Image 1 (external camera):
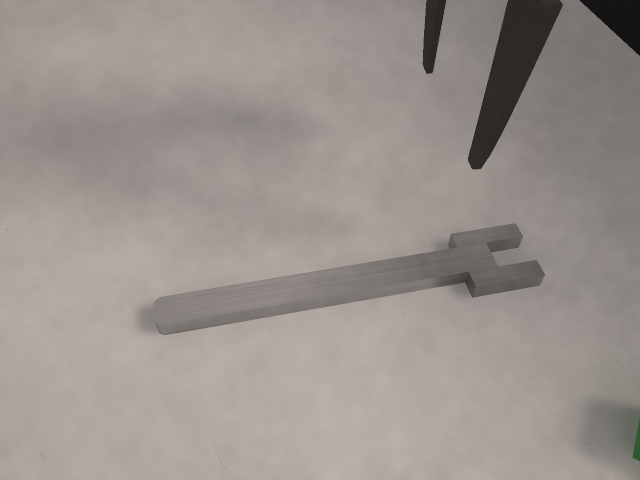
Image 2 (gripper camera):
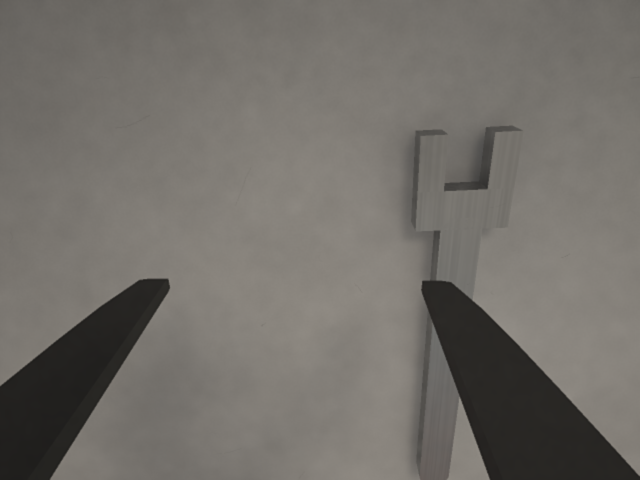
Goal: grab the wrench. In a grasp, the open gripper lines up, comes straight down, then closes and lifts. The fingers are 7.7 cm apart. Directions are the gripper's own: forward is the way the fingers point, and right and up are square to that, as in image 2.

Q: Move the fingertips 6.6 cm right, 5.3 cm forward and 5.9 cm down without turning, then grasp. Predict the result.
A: It's held firmly, and lifts cleanly.
